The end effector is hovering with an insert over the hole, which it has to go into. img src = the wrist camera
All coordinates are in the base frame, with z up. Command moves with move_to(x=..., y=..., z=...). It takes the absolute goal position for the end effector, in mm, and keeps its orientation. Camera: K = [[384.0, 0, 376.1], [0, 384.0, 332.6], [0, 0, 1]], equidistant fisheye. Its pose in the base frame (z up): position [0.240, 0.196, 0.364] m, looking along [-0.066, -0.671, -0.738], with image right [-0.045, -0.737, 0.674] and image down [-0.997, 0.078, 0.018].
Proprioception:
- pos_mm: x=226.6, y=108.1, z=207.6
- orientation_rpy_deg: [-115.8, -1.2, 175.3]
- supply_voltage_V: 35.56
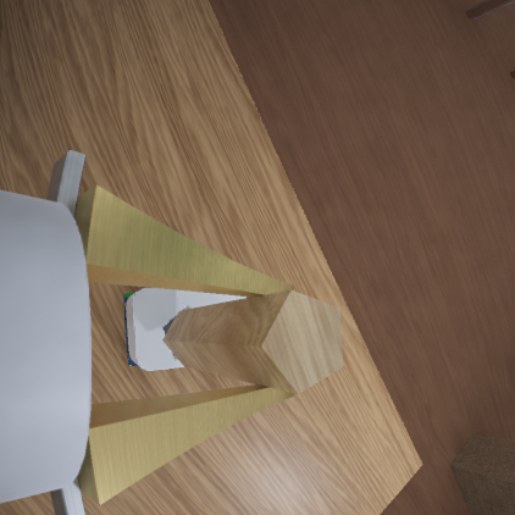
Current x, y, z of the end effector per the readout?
x=226.6, y=108.1, z=207.6
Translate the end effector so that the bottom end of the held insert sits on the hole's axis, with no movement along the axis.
move_to(x=227.7, y=101.2, z=207.6)
